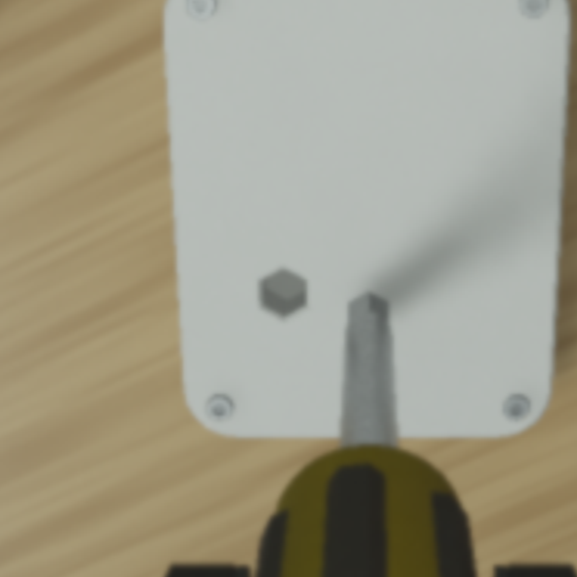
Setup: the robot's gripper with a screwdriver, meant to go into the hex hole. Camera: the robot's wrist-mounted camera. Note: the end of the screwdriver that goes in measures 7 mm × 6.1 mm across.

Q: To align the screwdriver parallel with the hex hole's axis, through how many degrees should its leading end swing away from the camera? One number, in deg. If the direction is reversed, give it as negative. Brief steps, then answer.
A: If it were straight, the screwdriver would be seen about 20° from end-on
It's seen about 19° from end-on
Its back end leans 20 - 19 = 1° towards the camera, so its leading end points away from the camera
Answer: -1
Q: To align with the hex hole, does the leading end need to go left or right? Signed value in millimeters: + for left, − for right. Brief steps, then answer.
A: Leading end at x=368, y=312, hex hole at x=284, y=293
Gap along the axis ≈ 1.5 mm
Pushed straight in, it lands at x=368, y=308
Its miss has a component of 85.1 px right
Scale that way ≈ 6.67 px/mm
Offset = 85.1 / 6.67 = 12.8 mm
Answer: 12.8
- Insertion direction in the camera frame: [0.01, -0.38, 0.92]
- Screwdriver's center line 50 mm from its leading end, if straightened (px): x=368, y=457
